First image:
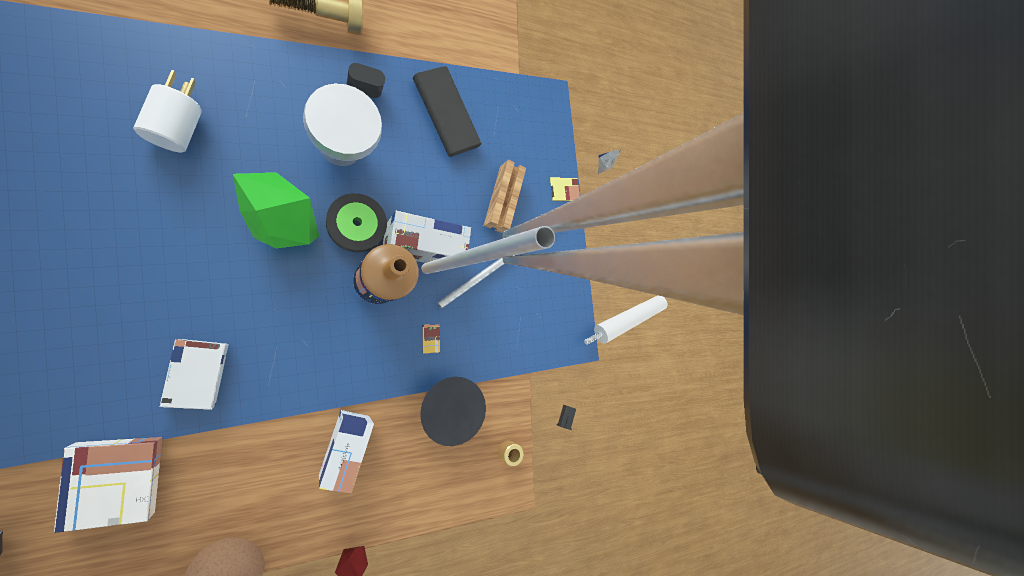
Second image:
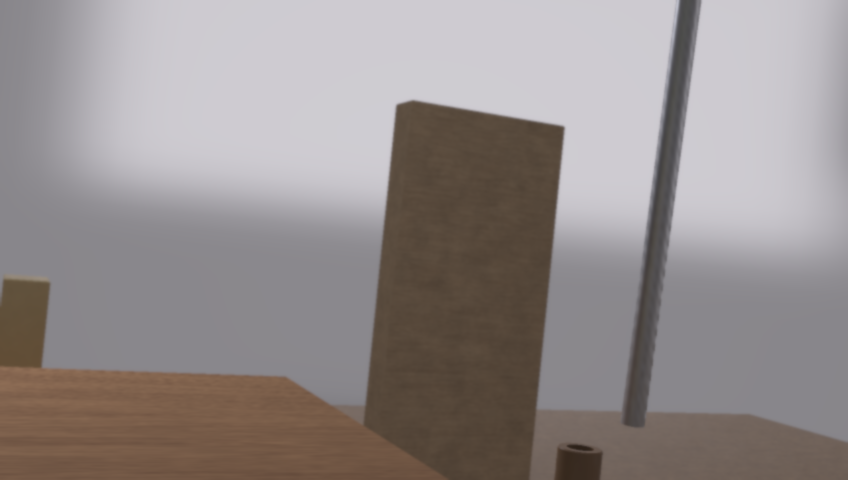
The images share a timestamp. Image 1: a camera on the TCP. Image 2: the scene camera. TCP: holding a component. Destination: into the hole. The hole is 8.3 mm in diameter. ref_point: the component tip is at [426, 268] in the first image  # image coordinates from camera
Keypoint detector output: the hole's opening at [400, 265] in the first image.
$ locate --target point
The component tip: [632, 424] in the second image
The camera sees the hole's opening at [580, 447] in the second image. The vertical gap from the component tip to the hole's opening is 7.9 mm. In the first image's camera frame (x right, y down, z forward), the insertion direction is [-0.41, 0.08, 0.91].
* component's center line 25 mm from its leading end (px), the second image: [643, 343]
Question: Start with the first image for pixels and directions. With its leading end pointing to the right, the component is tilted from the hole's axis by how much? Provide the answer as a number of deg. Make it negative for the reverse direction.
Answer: 0
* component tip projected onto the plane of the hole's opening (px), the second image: [629, 450]
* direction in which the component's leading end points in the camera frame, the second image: [-0.12, 0.99, 0.05]
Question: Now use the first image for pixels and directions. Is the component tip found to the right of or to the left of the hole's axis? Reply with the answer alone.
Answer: right
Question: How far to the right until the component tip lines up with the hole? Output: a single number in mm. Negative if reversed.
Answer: -16
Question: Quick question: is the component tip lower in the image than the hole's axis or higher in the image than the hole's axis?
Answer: lower
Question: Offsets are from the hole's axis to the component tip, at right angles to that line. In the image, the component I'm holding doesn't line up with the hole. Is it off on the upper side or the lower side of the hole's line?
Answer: lower
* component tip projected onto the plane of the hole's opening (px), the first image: [424, 269]
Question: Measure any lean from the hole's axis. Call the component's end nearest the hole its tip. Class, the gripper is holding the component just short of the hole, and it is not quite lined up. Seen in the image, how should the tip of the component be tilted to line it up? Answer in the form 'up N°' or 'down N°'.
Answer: down 3°
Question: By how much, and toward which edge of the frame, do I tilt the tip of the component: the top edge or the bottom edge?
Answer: 3° toward the bottom edge
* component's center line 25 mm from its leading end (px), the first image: [436, 266]
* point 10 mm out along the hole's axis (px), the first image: [402, 263]
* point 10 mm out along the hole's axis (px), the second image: [583, 414]
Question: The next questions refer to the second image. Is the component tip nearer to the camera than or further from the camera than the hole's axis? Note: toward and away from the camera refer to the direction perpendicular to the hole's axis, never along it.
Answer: further
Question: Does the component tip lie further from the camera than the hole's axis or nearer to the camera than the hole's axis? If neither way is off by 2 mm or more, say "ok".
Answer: further
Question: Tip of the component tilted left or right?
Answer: Left
